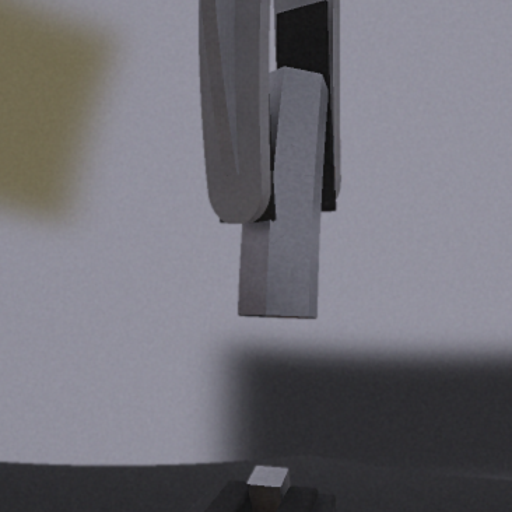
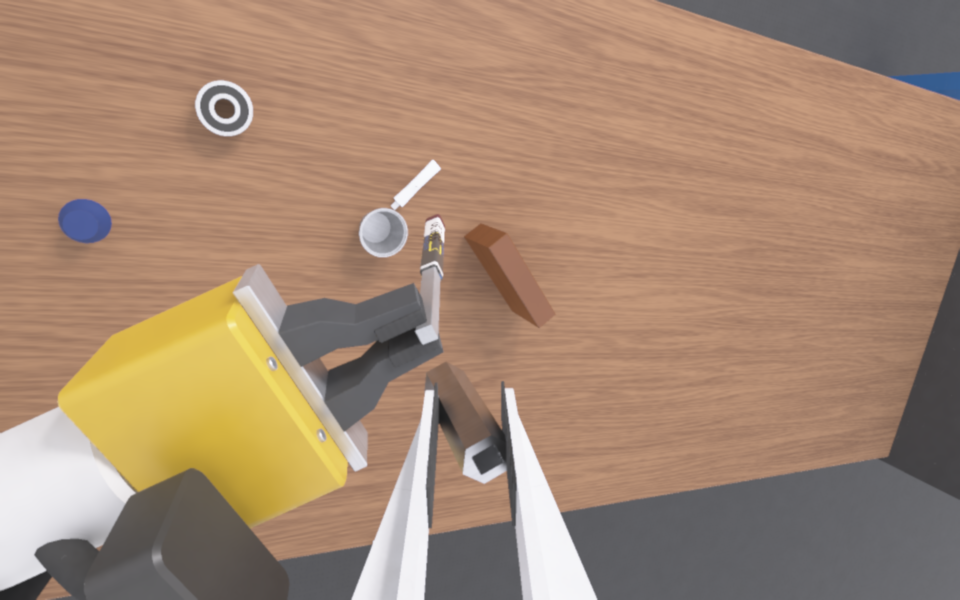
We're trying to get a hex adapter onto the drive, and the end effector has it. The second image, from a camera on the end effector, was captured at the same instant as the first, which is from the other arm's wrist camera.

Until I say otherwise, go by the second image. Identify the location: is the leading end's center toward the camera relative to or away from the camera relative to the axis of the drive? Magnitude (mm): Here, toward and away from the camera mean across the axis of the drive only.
Away, 0.3 mm

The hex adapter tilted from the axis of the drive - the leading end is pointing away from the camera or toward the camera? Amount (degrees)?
Away, 7 degrees

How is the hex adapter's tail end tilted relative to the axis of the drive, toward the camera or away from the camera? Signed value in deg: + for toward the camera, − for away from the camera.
7

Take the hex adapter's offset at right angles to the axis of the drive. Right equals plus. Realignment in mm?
-6.4 mm

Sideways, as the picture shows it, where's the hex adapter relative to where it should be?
Too far right

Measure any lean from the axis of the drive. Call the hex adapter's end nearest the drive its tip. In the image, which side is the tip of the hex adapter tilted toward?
Left

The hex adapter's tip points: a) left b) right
a
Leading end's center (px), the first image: (278, 317)
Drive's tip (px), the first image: (267, 476)
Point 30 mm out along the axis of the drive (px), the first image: (249, 317)
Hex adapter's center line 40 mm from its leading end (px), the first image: (292, 98)
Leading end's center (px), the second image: (443, 381)
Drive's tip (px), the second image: (426, 334)
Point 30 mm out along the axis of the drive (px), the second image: (423, 382)
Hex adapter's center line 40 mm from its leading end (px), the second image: (483, 452)
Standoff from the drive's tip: 28.5 mm
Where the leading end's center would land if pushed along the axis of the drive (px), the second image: (444, 336)
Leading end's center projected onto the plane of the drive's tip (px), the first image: (291, 461)

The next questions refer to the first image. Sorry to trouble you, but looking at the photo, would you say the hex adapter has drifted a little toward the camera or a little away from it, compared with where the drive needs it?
away

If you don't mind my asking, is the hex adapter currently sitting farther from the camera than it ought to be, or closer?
farther
